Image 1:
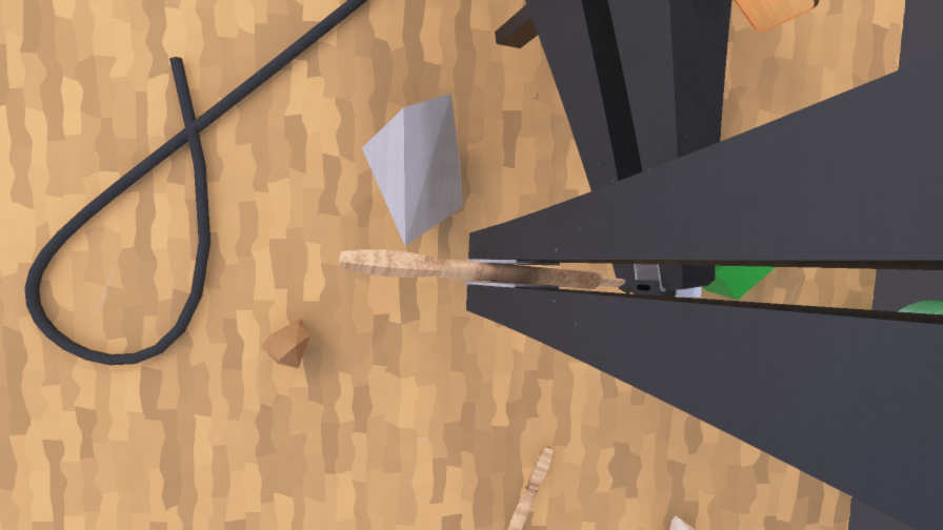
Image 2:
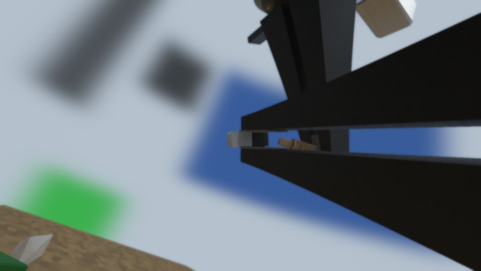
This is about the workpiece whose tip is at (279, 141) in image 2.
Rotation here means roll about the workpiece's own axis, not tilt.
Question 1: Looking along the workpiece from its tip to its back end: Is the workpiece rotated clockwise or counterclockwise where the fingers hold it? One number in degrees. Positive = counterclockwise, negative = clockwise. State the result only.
-20

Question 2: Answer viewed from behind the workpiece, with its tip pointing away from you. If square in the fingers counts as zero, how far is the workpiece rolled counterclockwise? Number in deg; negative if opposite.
20

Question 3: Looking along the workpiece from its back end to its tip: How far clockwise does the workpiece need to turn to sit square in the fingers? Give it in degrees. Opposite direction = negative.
20

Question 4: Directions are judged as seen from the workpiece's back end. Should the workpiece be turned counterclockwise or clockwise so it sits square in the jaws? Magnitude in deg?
20° clockwise
